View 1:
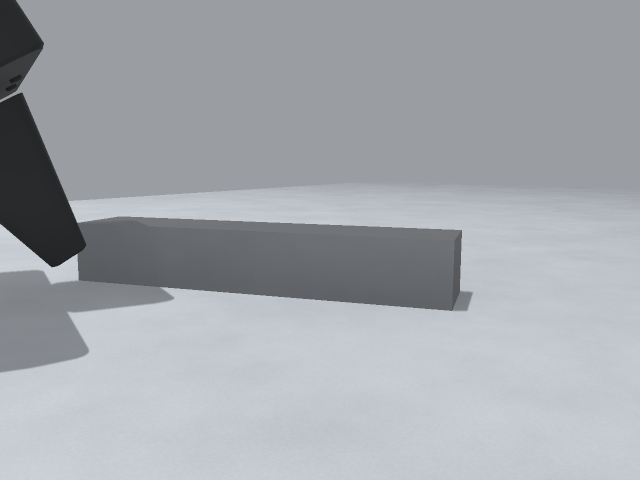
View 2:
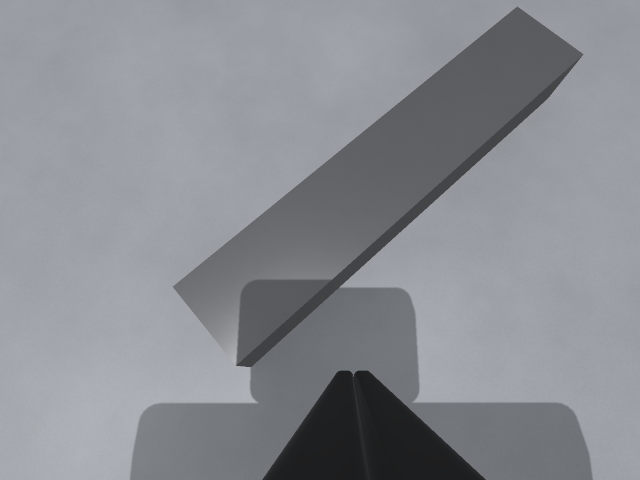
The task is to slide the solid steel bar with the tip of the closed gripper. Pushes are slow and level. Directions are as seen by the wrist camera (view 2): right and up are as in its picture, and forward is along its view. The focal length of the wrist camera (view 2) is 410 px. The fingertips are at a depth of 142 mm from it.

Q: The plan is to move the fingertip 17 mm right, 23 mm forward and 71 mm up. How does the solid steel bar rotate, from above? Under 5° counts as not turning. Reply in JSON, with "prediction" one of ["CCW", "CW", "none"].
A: {"prediction": "CW"}
